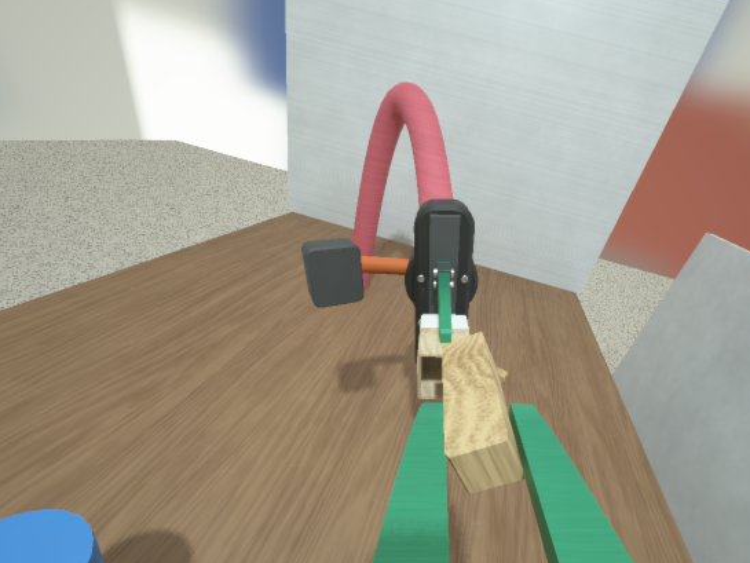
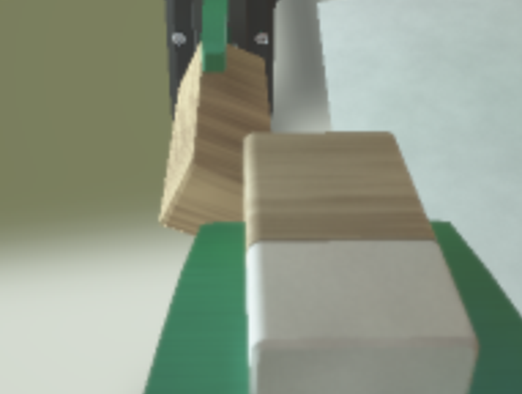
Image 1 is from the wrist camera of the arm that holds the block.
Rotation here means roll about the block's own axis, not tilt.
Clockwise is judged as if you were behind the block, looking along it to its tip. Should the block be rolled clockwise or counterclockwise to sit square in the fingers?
Clockwise

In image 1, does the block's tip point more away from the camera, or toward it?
Away

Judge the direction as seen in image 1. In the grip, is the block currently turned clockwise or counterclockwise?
Counterclockwise
